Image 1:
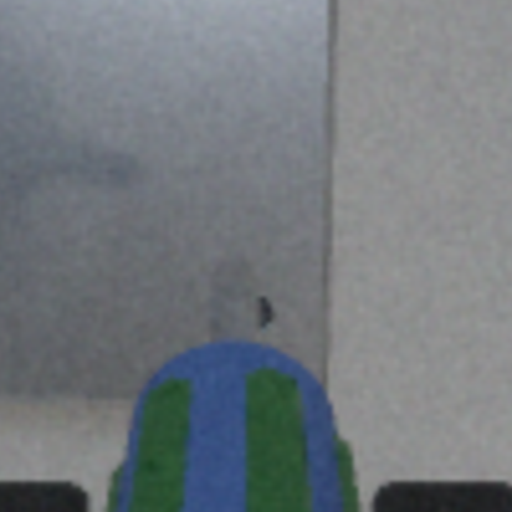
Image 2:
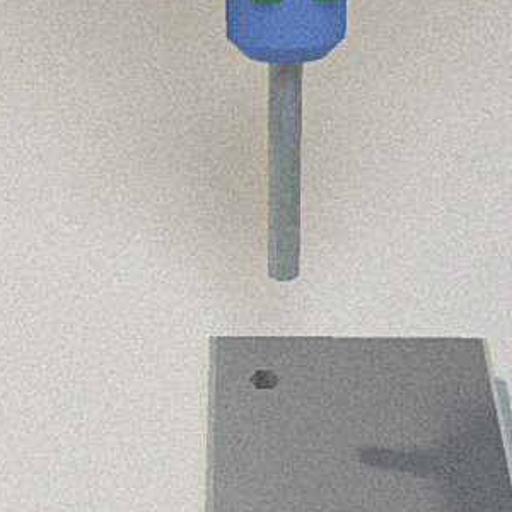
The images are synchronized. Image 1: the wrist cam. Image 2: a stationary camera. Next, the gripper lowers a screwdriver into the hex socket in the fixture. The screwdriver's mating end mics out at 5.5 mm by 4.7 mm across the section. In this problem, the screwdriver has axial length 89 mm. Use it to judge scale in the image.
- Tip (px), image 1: [235, 275]
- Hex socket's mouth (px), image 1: [254, 314]
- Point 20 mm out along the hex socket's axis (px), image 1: [254, 328]
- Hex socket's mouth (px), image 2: [264, 379]
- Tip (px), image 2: [283, 276]
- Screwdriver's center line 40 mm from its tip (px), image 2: [285, 44]
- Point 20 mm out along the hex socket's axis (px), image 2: [267, 301]
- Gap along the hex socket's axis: 32.0 mm
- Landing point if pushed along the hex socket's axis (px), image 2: [278, 407]
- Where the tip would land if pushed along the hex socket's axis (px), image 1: [237, 261]
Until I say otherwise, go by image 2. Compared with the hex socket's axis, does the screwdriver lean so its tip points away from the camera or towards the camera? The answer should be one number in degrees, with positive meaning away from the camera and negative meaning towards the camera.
-17
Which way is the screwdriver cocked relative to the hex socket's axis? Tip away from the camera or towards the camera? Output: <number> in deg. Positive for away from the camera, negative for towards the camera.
-17
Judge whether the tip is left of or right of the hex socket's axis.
Right
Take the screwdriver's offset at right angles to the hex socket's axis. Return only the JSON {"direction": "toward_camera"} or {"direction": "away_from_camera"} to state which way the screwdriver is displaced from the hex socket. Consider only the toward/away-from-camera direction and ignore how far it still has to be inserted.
{"direction": "toward_camera"}
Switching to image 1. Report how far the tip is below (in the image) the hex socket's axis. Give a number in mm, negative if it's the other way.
-7.5
